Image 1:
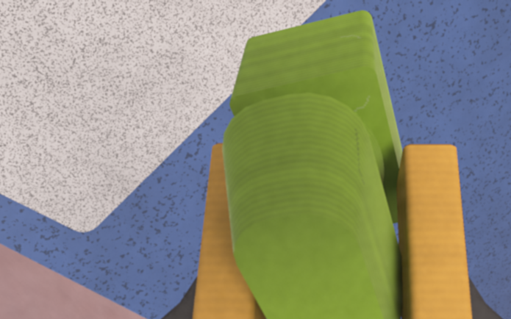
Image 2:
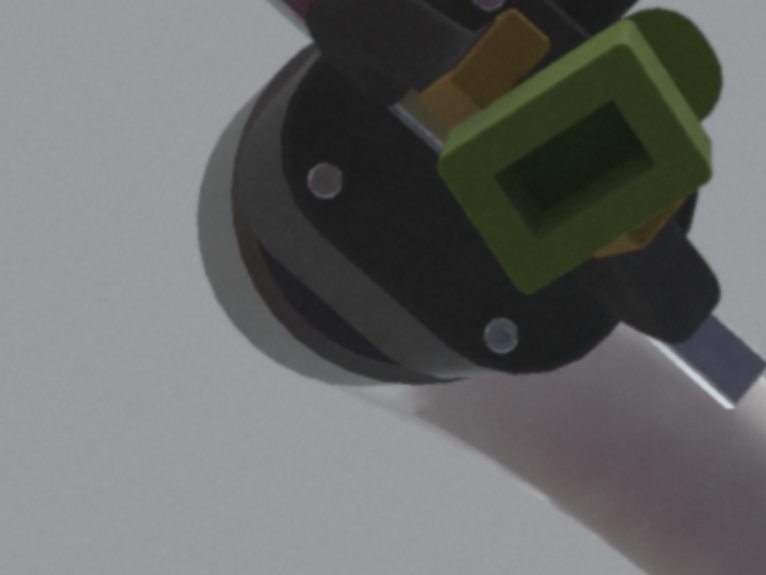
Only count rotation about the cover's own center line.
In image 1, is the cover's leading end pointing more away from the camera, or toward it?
away
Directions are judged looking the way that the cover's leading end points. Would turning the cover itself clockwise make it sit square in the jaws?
yes
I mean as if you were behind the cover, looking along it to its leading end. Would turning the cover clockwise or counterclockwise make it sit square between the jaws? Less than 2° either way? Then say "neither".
clockwise
